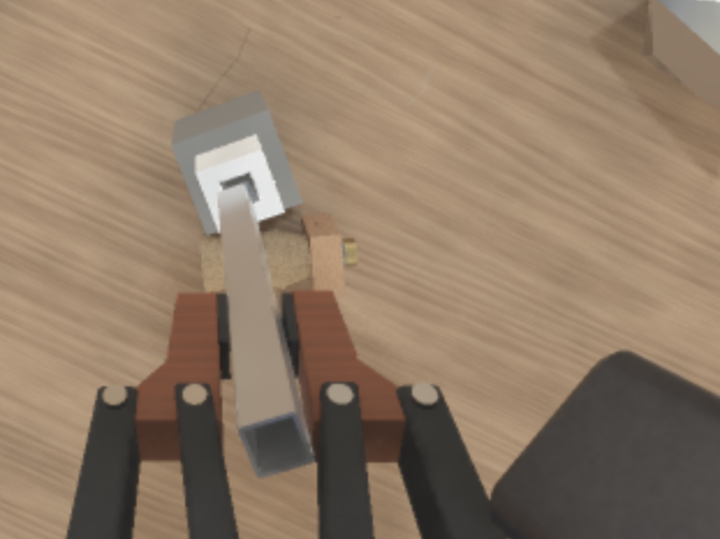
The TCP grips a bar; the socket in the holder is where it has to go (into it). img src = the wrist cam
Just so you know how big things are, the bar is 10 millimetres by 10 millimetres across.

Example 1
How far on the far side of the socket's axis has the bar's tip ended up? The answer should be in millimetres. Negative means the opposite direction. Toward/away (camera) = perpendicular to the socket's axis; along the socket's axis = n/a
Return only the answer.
0.7

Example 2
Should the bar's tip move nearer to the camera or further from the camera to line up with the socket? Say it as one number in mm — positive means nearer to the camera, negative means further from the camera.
0.7

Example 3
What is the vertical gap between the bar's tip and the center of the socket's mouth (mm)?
6.1

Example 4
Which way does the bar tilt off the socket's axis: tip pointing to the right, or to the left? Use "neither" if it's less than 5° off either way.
neither

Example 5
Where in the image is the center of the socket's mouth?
(240,192)

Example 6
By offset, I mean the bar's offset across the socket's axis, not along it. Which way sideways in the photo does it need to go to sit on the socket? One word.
right

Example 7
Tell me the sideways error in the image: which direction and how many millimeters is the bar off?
Left, 2.0 mm

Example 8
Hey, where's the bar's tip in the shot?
(235,201)

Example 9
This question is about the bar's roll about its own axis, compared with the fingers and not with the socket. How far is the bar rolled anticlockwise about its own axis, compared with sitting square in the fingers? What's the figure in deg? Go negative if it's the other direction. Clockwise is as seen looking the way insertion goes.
19

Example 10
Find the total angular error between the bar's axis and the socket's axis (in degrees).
0
